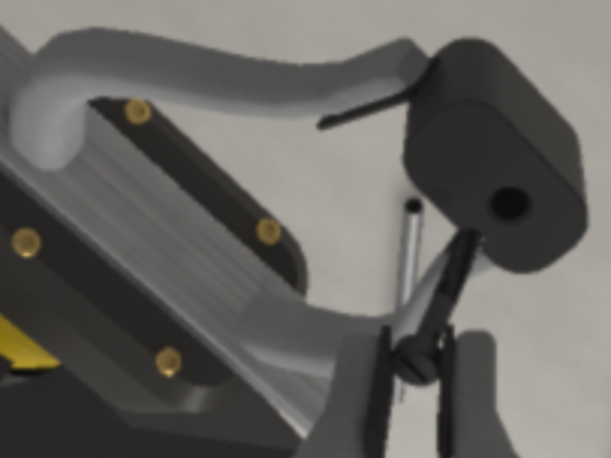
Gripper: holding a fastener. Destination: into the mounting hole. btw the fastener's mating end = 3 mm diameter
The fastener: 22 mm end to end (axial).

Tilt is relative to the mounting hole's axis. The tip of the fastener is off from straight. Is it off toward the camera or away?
toward
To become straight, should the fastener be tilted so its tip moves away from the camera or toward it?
It should be tilted so its tip moves away from the camera.
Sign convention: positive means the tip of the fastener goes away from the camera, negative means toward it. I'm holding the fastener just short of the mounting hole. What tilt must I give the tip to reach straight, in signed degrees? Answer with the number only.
12
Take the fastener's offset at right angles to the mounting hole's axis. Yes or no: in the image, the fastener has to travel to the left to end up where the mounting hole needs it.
No
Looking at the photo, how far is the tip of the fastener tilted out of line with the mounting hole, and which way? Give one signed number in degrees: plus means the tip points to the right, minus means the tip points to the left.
15°
